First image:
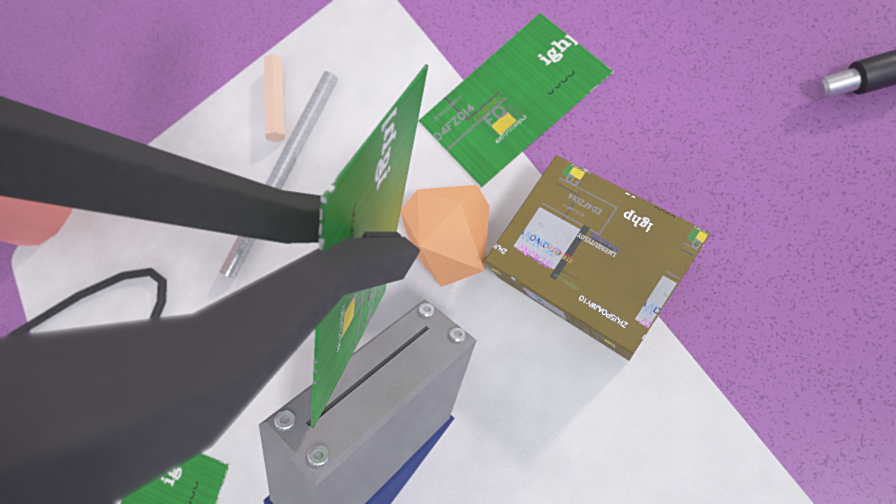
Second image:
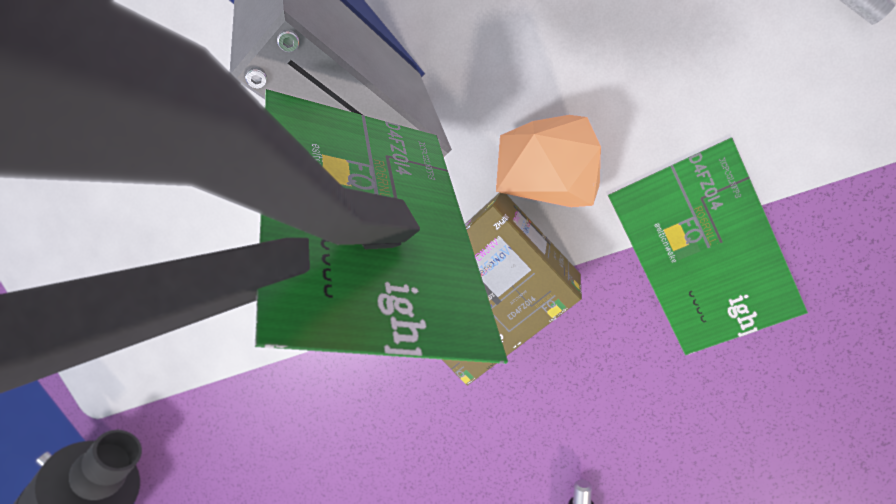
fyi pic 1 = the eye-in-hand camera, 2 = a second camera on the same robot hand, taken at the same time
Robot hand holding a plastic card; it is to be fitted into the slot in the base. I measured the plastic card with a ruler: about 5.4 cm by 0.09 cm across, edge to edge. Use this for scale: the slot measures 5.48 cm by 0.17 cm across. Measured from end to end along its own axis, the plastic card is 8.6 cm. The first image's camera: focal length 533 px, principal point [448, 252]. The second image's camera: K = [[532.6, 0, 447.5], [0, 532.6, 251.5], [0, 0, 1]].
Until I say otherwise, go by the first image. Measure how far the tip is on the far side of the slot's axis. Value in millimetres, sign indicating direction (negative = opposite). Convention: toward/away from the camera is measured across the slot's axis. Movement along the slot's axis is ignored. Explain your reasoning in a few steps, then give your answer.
The first image: tip at [352, 352], slot at [373, 371]
The second image: tip at [357, 114], slot at [357, 113]
Let g be the gap along the axis, d the offset away from the first image's camera, and s the offset to the right in the first image
s ≈ -7.4 mm
In the first image it looks 5.1 mm out along the axis: 0.54 g + 0.84 d + 0.03 s = 5.1
In the second image it looks -0.3 mm across the axis (right is positive): 0.98 d - 0.2 s = -0.3
Solving: g = 12.7 mm, d = -1.8 mm
Answer: -1.8
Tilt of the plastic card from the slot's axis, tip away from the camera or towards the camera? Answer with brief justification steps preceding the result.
If it were straight, the plastic card would be seen about 35° from end-on
It's seen about 32° from end-on
Its back end leans 35 - 32 = 3° towards the camera, so its tip points away from the camera
Answer: away
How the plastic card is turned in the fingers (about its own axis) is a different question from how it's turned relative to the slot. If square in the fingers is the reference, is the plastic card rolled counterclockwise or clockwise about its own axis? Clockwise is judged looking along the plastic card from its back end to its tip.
counterclockwise
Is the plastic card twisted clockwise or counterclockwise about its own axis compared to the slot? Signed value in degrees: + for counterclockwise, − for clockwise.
24
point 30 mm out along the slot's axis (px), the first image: [380, 315]
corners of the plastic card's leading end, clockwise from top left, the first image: [381, 294], [383, 295], [315, 424], [312, 423]
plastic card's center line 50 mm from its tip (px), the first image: [367, 242]
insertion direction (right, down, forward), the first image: [-0.17, 0.71, 0.69]
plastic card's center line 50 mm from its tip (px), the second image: [375, 229]
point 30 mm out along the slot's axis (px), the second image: [370, 168]
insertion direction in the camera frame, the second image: [-0.24, -0.71, 0.67]
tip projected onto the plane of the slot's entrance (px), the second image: [352, 93]
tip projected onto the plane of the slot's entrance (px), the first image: [350, 374]
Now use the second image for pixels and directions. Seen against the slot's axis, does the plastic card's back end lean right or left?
left
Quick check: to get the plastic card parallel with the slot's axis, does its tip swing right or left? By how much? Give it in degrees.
left, 2°
